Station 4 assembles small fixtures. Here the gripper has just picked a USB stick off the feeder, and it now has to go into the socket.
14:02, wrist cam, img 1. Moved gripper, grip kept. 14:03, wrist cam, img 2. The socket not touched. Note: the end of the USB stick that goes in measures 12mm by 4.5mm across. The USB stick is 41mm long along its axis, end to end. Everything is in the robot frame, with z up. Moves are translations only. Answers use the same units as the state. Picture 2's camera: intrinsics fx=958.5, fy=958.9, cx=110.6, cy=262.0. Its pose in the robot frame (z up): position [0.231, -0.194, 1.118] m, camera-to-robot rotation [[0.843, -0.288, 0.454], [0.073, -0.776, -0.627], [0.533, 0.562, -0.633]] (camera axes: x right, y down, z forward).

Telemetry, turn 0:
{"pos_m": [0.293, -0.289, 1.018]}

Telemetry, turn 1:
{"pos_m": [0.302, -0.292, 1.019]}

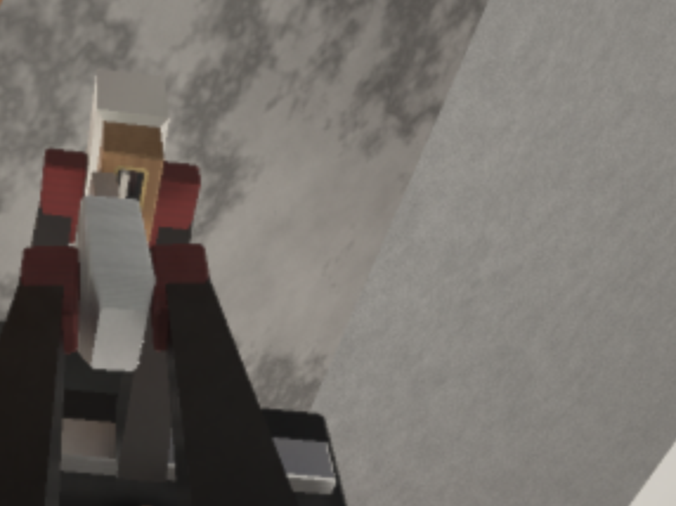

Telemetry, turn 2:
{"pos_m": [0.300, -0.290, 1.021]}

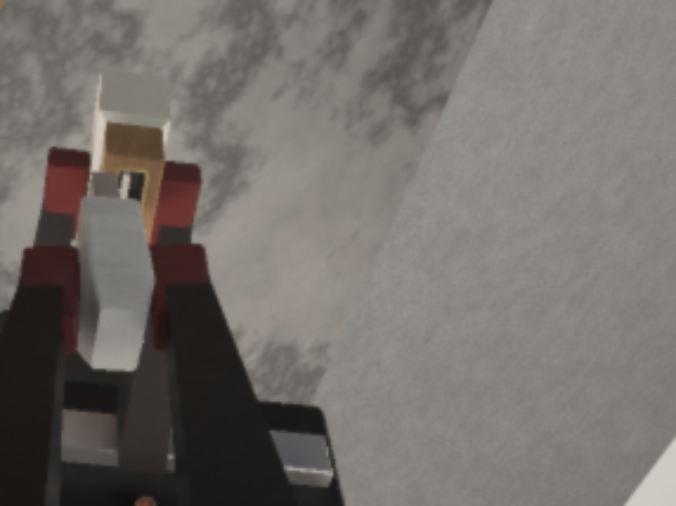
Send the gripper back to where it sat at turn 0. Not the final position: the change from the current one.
[-0.007, 0.001, -0.003]
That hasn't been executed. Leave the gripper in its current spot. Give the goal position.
[0.300, -0.290, 1.021]
